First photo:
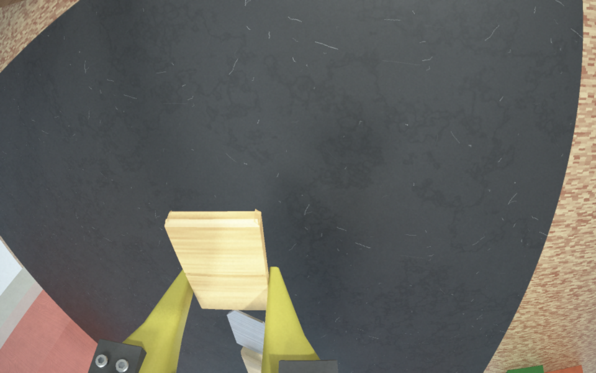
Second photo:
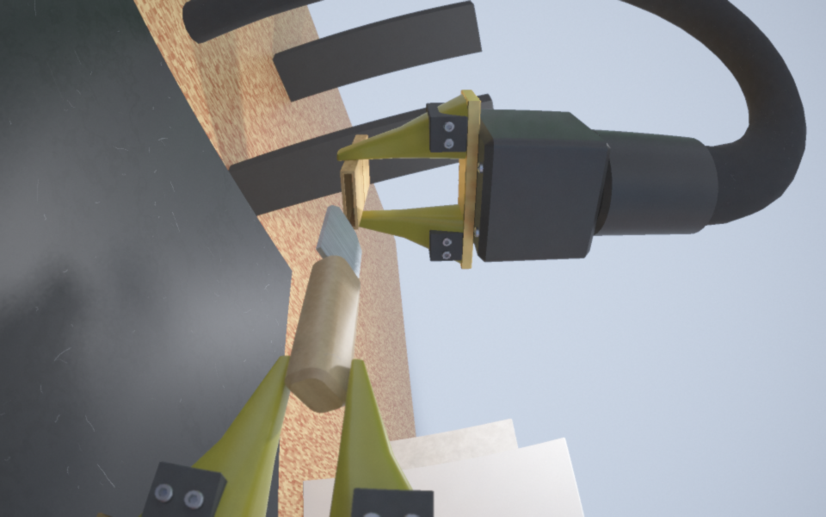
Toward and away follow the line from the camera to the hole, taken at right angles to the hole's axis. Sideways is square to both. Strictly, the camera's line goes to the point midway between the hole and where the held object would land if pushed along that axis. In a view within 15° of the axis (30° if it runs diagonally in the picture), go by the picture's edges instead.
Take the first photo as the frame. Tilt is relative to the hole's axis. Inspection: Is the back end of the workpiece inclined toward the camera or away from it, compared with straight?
The back end is inclined 3° toward the camera.
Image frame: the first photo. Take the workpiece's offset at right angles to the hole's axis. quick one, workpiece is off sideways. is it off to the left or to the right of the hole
to the right
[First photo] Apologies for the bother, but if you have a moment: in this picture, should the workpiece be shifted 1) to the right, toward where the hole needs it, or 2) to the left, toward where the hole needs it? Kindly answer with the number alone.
2
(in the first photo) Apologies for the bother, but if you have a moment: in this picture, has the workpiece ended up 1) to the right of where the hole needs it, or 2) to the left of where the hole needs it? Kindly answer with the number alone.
1
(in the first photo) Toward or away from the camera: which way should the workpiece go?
Away from the camera
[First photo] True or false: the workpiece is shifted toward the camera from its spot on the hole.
True
